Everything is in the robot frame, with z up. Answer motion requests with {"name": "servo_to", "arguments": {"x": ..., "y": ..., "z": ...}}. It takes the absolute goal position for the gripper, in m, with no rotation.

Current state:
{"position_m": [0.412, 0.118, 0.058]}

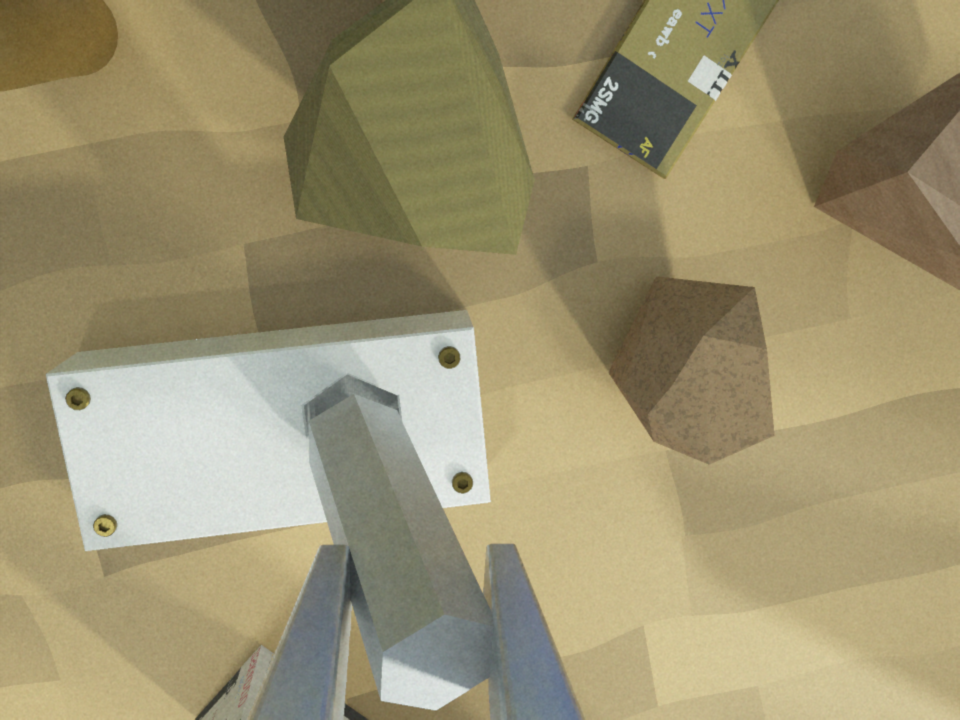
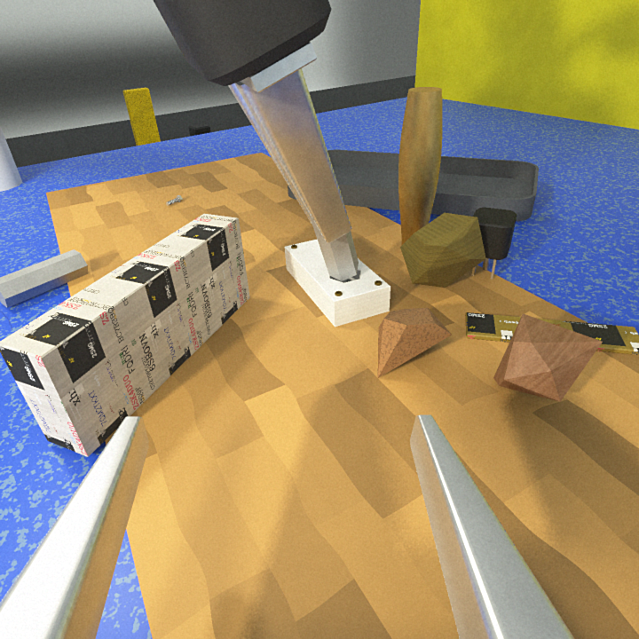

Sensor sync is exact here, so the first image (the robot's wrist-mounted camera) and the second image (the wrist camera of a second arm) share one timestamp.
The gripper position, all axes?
[0.412, 0.118, 0.058]

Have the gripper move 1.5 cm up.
{"name": "servo_to", "arguments": {"x": 0.412, "y": 0.118, "z": 0.073}}
